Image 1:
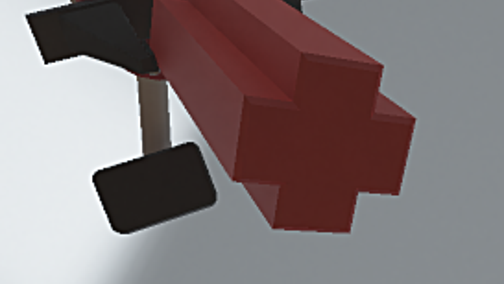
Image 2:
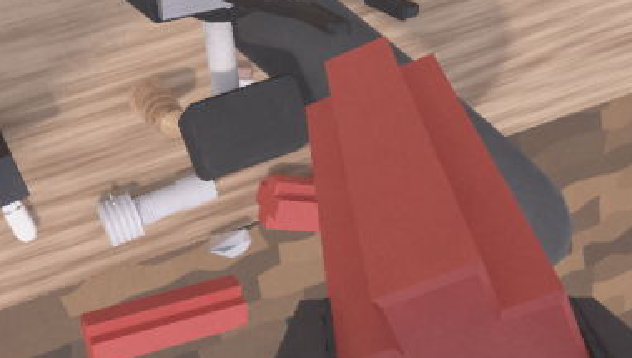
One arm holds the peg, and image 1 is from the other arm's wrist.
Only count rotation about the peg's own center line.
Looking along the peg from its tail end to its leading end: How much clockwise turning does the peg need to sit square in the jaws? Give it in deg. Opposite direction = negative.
+23
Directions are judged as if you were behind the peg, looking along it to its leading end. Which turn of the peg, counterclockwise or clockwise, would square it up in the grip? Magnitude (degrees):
clockwise, 23°
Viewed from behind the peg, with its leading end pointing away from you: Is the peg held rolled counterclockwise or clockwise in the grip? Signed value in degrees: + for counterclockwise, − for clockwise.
+23
